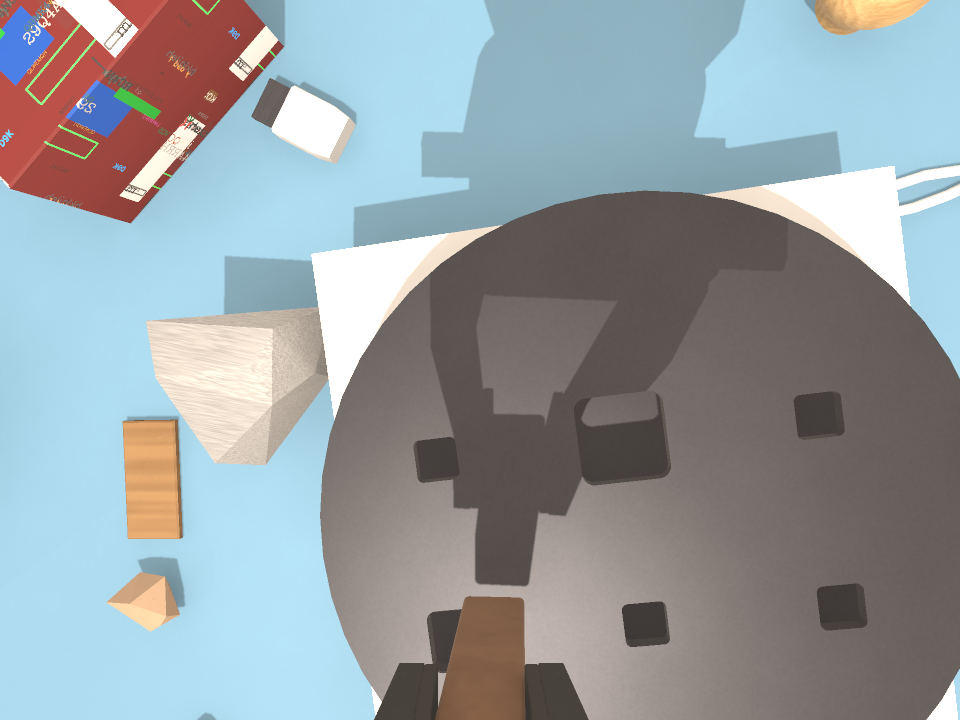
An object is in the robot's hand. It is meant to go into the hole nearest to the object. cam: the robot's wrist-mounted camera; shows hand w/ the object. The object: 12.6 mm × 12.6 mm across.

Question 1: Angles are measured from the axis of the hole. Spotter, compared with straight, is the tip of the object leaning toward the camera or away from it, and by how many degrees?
Away from the camera, 2°

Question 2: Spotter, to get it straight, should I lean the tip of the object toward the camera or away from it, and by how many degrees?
Toward the camera, 2°

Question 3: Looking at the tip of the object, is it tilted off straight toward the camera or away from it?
Away

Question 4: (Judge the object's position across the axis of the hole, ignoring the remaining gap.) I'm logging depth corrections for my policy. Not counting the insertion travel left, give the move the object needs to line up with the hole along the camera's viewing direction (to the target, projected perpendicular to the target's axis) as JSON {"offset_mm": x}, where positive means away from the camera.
{"offset_mm": 12.9}

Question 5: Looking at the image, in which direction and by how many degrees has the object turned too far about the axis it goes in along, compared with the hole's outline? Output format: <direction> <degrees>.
clockwise 7

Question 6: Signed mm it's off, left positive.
-6.5 mm
